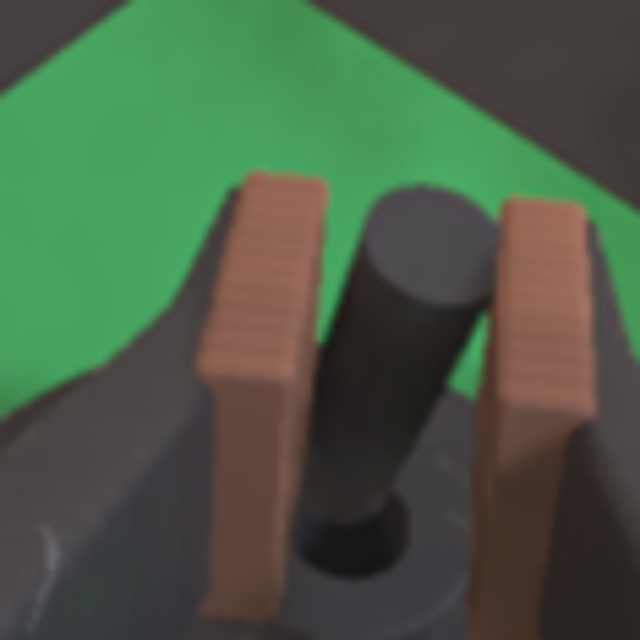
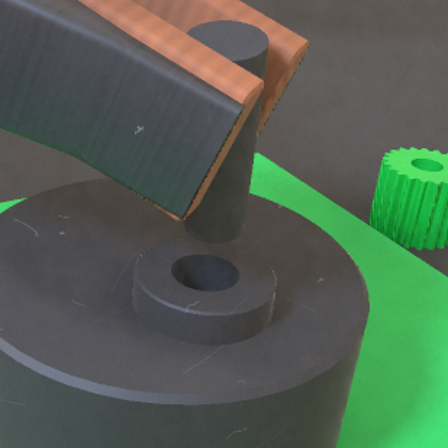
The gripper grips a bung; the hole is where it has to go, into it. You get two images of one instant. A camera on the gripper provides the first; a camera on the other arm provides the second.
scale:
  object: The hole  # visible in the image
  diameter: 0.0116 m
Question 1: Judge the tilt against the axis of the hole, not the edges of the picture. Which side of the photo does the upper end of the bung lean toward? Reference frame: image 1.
The right.

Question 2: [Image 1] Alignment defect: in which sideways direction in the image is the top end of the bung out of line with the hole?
Right

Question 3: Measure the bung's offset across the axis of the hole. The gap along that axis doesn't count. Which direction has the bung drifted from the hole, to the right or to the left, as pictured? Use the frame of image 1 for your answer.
It has drifted to the left.
